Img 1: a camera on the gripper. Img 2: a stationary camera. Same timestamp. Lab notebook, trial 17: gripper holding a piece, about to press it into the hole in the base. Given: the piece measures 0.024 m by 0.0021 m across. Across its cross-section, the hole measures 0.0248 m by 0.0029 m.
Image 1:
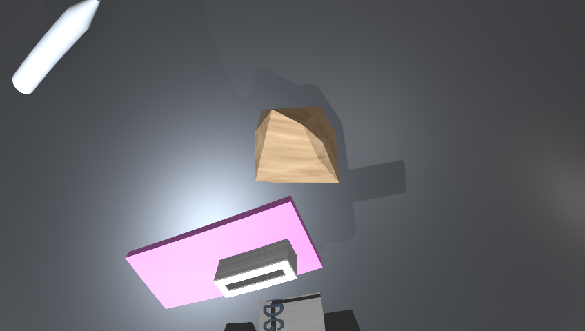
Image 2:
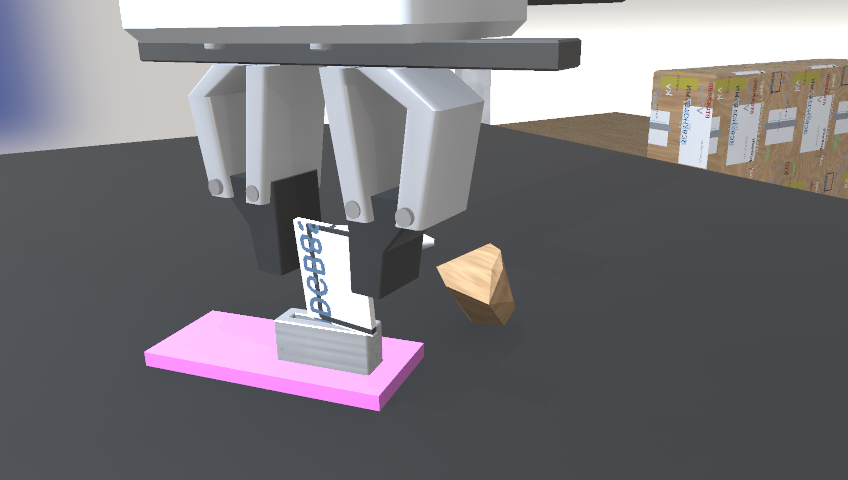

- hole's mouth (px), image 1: (254, 280)
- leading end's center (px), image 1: (289, 298)
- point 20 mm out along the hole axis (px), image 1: (249, 318)
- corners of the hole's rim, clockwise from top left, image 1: (225, 285), (281, 269), (284, 274), (229, 290)
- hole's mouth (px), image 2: (327, 320)
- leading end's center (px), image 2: (341, 325)
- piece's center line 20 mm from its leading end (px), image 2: (333, 264)
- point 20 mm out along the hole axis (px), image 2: (323, 259)
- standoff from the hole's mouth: 4.3 mm
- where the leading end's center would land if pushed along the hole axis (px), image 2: (342, 338)
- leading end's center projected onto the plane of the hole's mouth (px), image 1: (289, 290)

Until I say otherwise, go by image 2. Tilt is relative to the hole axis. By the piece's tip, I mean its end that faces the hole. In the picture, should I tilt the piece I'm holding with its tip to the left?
Yes

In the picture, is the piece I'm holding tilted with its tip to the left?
No

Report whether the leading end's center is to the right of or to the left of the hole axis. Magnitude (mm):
4.2 mm right

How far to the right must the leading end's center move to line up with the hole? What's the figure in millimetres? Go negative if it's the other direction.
-4.2

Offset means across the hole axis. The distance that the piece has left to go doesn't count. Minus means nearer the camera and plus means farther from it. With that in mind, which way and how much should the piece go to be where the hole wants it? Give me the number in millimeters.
+14.3 mm

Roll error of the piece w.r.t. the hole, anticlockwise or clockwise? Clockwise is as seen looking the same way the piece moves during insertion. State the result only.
clockwise

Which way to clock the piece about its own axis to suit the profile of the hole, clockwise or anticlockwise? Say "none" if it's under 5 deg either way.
anticlockwise

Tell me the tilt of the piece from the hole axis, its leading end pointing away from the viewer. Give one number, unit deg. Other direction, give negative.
6.8

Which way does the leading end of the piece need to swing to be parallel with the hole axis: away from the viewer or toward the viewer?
toward

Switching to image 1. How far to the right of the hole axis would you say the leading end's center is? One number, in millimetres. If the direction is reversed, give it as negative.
14.3

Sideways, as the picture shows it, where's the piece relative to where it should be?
Too far right

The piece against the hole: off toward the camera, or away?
away

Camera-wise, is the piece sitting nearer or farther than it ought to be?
farther
